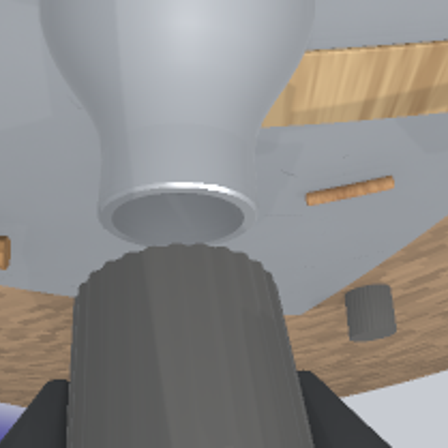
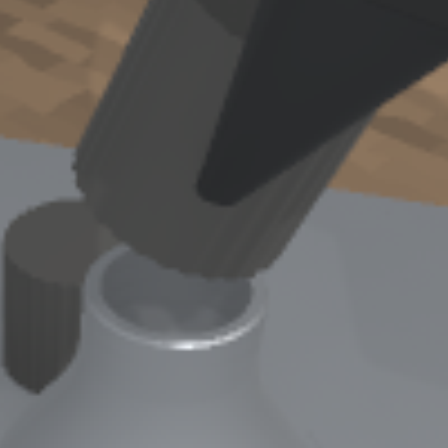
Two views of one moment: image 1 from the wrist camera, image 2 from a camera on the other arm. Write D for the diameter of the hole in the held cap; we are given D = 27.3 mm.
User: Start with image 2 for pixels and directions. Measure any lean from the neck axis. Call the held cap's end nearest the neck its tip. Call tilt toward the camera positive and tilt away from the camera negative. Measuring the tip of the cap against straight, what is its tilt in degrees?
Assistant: -2°
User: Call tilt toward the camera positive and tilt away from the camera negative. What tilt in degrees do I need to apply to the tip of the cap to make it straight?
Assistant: +2°
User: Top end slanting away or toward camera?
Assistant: toward
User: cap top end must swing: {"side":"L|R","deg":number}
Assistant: {"side":"L","deg":20}
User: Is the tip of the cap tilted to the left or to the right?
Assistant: The tip is tilted to the left.
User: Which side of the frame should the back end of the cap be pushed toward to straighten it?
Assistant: Left
